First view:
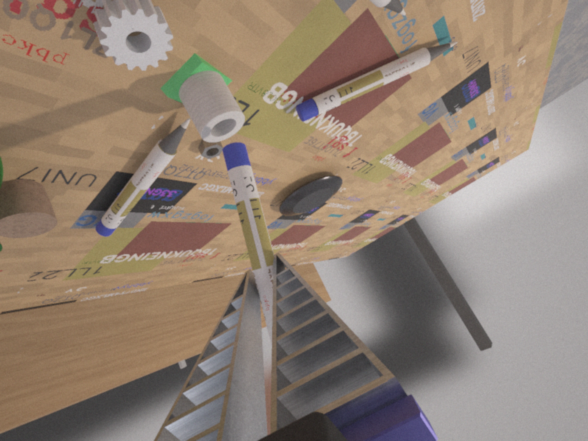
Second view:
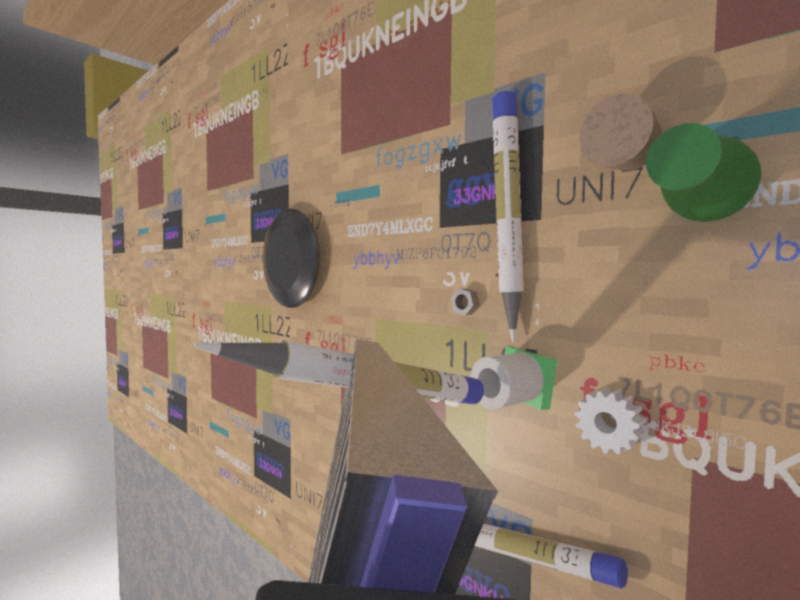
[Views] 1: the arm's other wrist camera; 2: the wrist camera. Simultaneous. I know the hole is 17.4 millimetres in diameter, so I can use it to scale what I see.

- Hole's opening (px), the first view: (223, 127)
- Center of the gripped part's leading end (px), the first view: (233, 146)
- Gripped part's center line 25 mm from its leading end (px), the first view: (243, 185)
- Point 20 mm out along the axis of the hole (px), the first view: (238, 154)
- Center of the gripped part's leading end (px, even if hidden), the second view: (474, 391)
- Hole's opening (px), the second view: (488, 383)
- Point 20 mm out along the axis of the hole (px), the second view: (464, 387)
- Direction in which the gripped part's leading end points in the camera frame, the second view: [0.71, 0.23, 0.66]
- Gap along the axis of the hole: 16 mm
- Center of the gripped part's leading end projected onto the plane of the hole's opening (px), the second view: (493, 387)
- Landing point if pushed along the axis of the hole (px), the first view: (221, 125)

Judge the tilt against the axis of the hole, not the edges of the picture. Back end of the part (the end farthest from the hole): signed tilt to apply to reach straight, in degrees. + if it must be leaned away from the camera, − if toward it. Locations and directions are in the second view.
9°

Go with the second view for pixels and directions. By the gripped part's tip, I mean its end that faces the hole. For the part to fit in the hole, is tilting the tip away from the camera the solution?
No

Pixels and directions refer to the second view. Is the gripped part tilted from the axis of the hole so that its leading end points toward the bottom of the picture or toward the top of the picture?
Down

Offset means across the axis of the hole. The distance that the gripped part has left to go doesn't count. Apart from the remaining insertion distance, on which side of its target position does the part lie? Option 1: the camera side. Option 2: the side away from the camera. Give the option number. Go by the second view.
1

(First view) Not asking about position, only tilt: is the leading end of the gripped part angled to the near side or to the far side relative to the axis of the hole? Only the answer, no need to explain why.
Near side

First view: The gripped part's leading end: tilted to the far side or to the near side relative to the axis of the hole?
Near side
